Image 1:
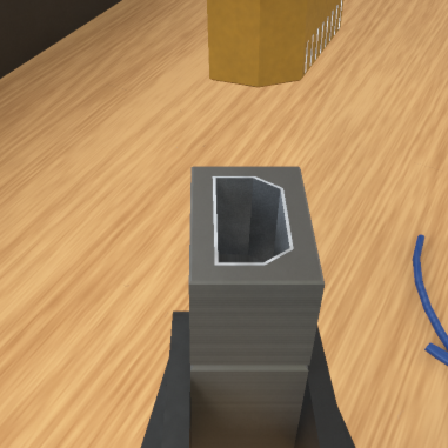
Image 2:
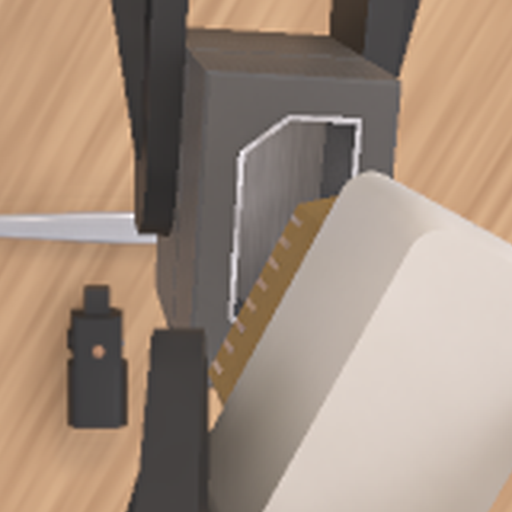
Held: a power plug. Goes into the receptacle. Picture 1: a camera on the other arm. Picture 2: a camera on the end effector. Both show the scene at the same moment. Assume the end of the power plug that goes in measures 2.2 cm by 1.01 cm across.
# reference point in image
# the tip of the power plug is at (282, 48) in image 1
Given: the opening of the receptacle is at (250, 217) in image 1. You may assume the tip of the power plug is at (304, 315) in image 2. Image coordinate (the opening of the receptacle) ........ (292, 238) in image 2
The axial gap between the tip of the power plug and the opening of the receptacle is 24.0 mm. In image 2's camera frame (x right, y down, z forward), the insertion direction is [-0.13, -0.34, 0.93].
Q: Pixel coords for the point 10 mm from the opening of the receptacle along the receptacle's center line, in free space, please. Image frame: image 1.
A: (255, 156)

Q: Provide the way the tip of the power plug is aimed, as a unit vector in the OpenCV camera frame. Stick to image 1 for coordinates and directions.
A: [0.05, 0.66, 0.75]

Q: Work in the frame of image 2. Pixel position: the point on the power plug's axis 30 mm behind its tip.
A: (400, 422)

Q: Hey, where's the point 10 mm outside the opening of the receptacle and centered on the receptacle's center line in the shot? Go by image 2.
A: (309, 263)

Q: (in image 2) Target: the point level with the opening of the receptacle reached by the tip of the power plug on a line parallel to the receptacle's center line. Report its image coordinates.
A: (264, 249)

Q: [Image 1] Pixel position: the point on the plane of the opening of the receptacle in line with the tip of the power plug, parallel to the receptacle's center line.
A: (267, 212)

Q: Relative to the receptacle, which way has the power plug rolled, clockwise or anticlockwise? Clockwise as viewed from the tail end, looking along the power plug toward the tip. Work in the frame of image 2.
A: Clockwise

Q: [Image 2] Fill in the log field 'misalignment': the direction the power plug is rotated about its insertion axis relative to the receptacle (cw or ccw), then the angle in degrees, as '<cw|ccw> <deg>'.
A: cw 25.1

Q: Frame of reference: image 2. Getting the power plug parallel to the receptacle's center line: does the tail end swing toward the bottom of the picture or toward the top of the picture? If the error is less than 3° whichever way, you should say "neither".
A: neither

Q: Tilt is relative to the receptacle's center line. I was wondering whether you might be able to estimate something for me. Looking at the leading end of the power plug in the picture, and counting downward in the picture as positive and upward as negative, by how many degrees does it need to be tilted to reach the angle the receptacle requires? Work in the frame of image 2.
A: -1.5°

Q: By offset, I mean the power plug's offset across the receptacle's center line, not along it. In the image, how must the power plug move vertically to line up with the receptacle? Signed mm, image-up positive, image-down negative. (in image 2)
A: +0.9 mm

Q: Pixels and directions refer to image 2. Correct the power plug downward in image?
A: No
